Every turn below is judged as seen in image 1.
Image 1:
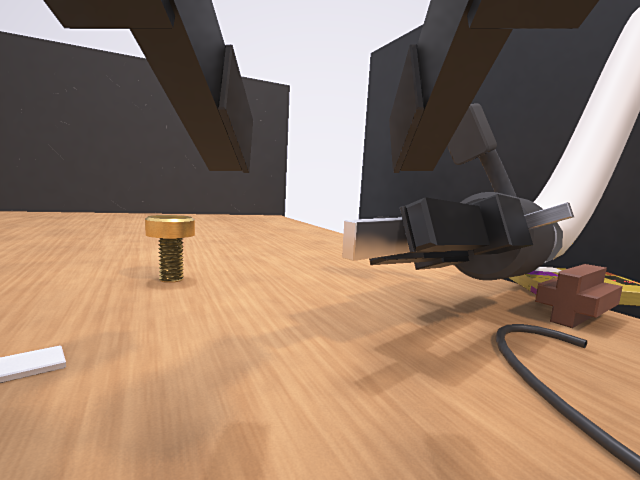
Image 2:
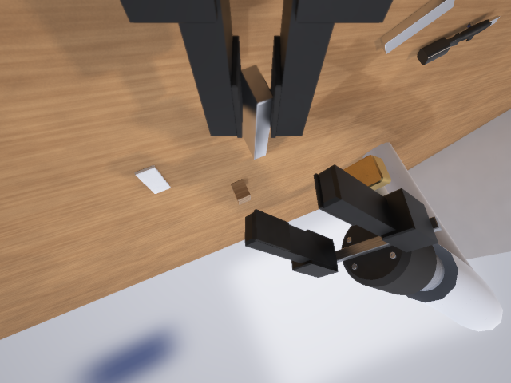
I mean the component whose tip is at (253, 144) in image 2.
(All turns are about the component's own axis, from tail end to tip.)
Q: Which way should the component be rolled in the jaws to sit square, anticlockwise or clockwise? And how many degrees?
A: anticlockwise, 24°
